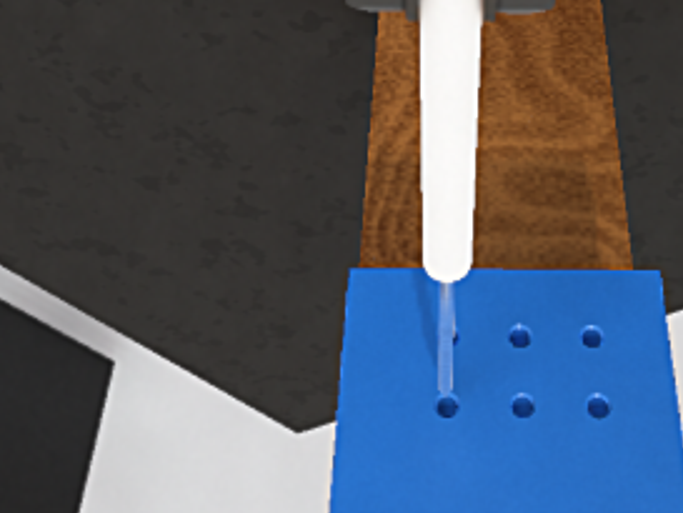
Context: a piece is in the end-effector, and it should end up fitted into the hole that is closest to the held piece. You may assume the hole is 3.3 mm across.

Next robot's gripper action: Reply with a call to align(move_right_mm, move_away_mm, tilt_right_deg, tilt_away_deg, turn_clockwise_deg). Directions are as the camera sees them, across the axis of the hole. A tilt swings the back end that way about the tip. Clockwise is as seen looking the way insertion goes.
align(0.3, 1.1, 0, 0, 0)

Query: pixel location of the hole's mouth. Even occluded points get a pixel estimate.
(447, 405)

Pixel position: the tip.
(445, 396)

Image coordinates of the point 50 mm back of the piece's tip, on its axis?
(447, 214)

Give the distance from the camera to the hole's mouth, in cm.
19.5 cm

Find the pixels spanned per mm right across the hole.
6.2

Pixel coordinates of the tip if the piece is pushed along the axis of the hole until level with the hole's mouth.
(445, 411)
